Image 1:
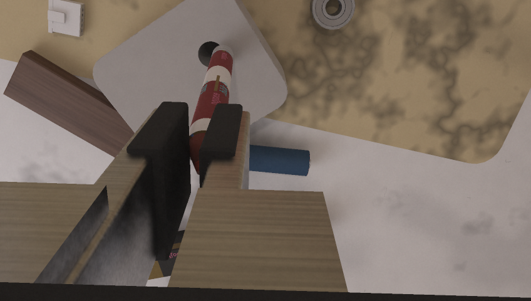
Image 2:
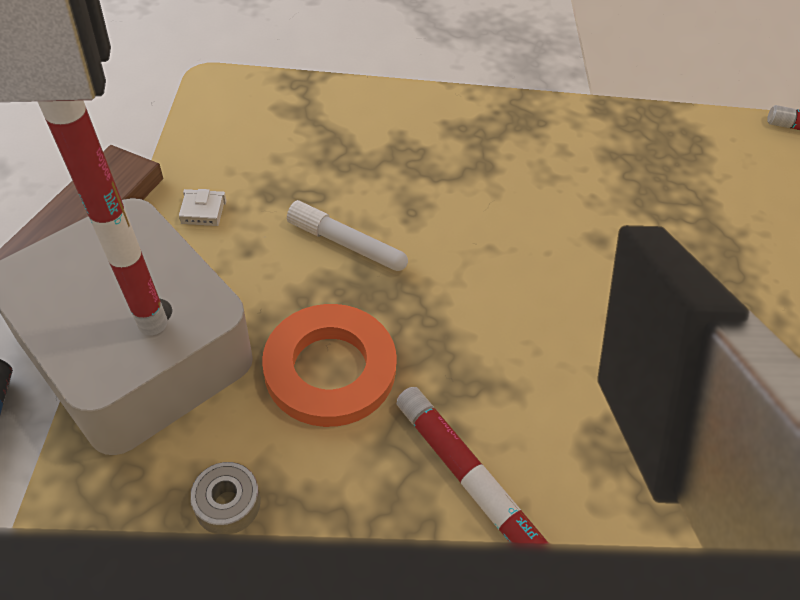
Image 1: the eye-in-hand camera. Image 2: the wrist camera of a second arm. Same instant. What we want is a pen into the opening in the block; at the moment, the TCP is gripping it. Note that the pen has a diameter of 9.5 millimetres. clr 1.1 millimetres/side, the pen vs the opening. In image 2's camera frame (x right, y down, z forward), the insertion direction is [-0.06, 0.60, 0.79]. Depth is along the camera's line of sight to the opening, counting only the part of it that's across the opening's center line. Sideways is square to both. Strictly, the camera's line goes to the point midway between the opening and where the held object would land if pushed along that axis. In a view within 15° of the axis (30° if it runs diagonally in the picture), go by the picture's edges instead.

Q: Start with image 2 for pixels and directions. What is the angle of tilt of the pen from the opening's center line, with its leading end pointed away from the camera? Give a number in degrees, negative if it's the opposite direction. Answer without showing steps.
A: 1
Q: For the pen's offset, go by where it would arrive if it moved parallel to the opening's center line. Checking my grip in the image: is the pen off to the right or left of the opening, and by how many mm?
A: Left, 2 mm
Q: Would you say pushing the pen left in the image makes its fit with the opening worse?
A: Yes
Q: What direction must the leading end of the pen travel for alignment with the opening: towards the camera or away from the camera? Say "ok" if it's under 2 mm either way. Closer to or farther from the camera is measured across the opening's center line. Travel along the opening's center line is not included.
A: away
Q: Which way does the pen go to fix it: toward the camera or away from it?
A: Away from the camera, 5 mm.
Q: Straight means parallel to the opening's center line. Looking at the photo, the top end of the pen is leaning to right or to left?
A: left
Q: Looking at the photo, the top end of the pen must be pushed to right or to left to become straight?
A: right
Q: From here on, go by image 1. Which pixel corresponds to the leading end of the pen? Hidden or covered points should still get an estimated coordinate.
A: (223, 55)
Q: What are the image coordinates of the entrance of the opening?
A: (211, 54)
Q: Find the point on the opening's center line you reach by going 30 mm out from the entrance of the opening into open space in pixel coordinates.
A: (203, 70)
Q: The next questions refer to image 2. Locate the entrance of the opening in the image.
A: (154, 312)
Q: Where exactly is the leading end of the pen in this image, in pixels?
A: (153, 324)
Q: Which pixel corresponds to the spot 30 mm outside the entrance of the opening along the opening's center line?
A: (134, 253)
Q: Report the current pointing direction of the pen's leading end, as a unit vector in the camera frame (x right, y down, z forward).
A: [-0.03, 0.58, 0.81]
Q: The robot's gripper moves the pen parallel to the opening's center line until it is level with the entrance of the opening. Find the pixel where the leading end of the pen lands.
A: (153, 325)
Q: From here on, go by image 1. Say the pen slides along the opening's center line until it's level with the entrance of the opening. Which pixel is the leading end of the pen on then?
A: (223, 54)
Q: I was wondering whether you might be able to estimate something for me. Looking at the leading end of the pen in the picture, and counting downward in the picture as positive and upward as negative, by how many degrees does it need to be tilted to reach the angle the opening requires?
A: +2°
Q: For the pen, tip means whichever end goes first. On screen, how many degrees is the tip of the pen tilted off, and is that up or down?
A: 2°, up
